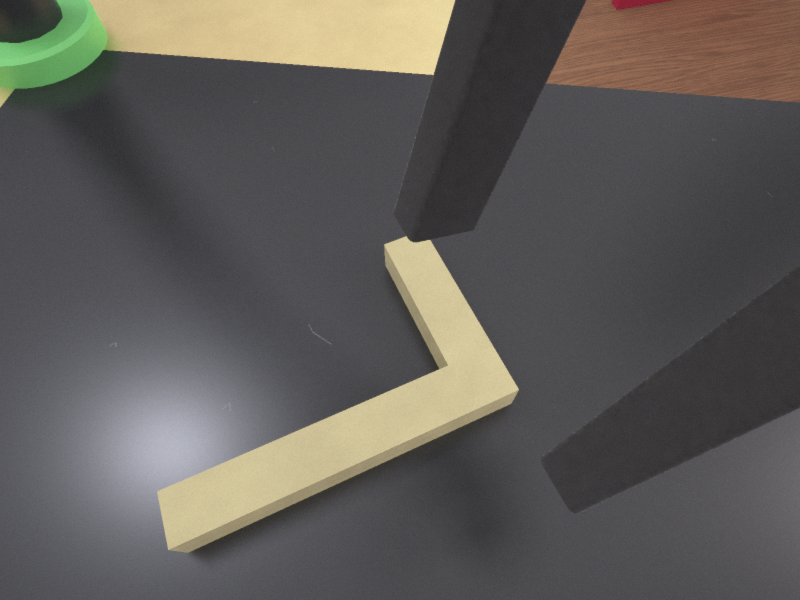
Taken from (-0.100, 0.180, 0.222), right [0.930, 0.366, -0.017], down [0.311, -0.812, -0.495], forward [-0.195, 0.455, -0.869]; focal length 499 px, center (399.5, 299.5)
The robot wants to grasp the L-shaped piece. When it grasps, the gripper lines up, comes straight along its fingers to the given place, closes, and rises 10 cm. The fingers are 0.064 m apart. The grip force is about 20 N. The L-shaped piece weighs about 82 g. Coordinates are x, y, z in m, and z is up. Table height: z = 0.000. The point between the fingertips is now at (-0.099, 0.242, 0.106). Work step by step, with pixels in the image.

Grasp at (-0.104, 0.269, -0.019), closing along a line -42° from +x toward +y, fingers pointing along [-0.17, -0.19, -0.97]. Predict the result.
Open fingertips: (437, 338) and (501, 448)
Their height above the table: -0.019 m
Way in: a finger hits the L-shaped piece at (449, 273).
Answer: A finger hits the L-shaped piece on the way in.
